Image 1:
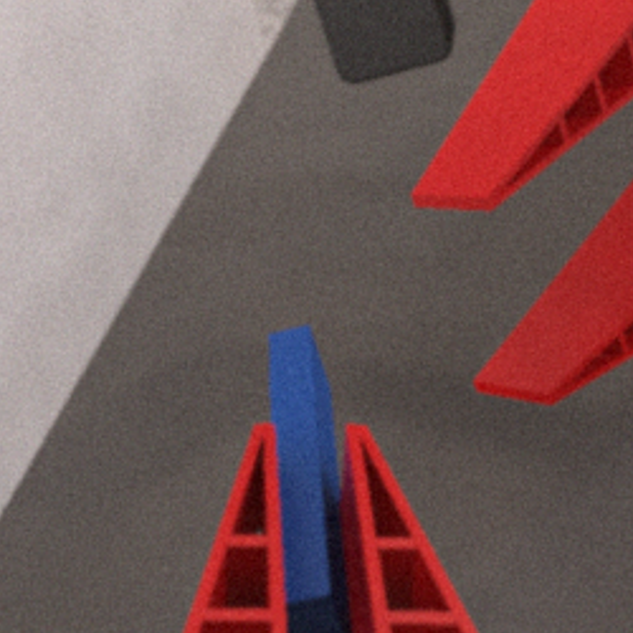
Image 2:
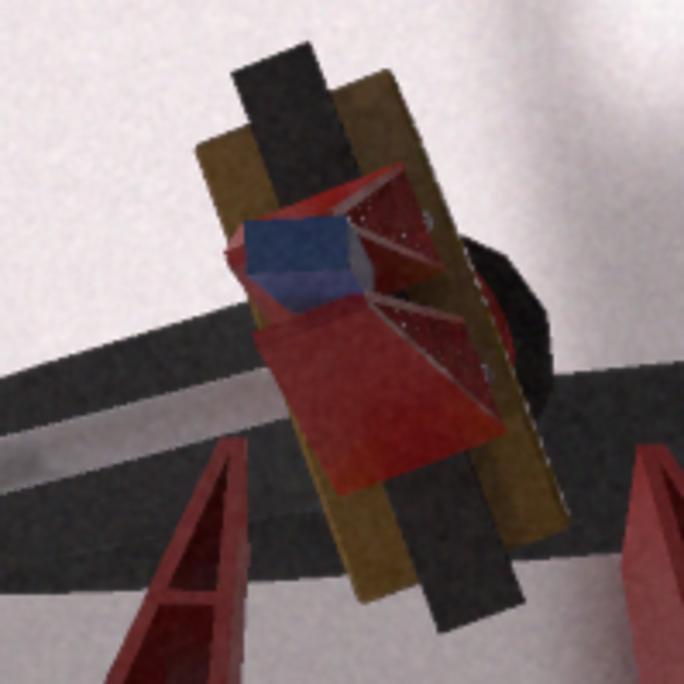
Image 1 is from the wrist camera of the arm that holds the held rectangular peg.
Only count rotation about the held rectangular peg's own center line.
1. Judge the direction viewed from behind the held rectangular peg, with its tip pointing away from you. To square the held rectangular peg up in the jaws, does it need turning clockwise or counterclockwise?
Clockwise
